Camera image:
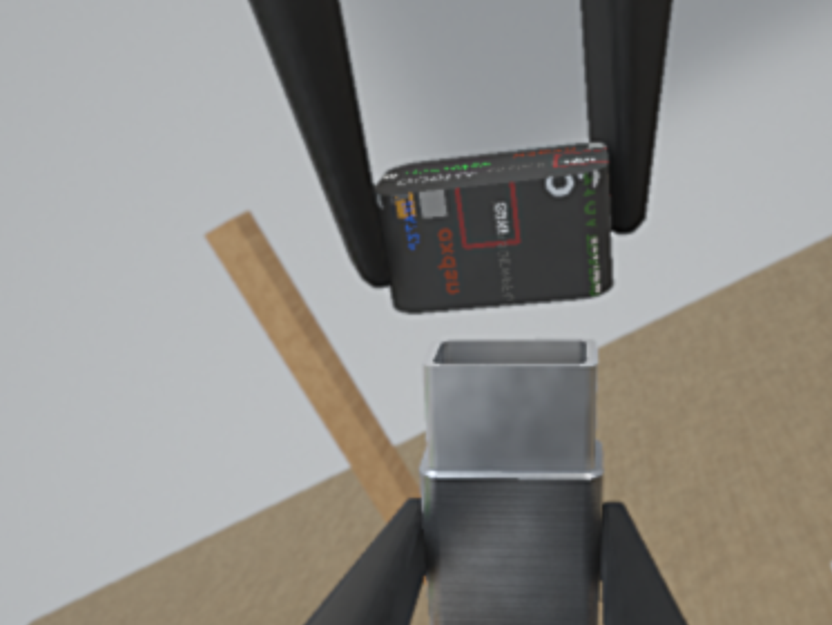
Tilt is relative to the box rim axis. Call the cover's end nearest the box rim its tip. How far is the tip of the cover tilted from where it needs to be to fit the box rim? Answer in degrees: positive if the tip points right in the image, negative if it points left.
+6°
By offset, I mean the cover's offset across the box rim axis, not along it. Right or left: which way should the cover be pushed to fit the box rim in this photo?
It should be pushed to the right.
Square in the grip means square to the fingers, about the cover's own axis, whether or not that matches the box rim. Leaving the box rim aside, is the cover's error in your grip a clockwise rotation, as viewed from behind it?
Yes
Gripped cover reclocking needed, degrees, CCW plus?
+22°
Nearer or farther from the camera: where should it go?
farther
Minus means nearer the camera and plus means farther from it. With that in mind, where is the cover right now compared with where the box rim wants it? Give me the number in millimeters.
-2 mm
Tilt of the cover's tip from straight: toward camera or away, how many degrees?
Away, 5°
